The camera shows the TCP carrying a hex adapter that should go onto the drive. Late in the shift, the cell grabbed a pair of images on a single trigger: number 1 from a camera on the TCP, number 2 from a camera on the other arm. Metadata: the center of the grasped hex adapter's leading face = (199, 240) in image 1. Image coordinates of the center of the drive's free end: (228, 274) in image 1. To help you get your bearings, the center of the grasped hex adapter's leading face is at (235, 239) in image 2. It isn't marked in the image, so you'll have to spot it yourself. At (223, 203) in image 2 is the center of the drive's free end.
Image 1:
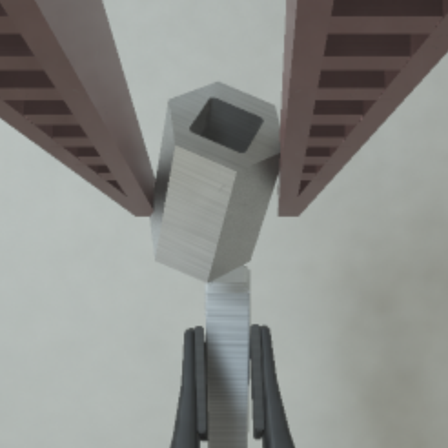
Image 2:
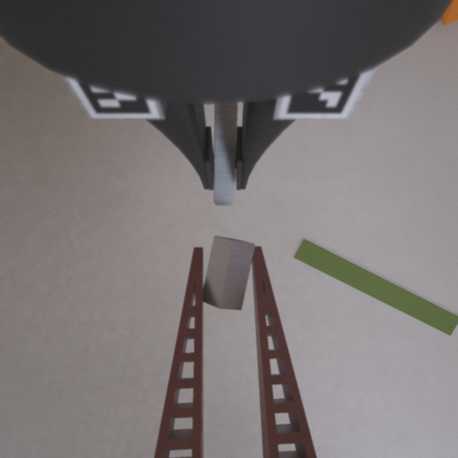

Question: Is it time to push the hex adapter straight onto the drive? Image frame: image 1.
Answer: Not yet. Swing the hex adapter's back end 10° left and 19° away from the camera, pivoting on its leading end. Roll it 20° counterclockwise, as seen from its back end. Shift the hex adapter 6 mm right and 10 mm away from the camera. Then slide it straight on.
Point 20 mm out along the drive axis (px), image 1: (228, 187)
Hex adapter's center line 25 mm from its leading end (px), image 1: (222, 143)
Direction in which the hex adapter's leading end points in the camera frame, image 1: [-0.21, 0.55, 0.81]
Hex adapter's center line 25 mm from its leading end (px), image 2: (224, 293)
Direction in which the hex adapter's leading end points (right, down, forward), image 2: [0.20, -0.98, -0.01]
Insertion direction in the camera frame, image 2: [0.03, -0.94, -0.34]
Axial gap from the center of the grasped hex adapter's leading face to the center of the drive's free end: 14 mm
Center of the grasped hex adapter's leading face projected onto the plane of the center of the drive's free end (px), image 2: (236, 209)
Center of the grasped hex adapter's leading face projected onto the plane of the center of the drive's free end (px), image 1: (201, 300)
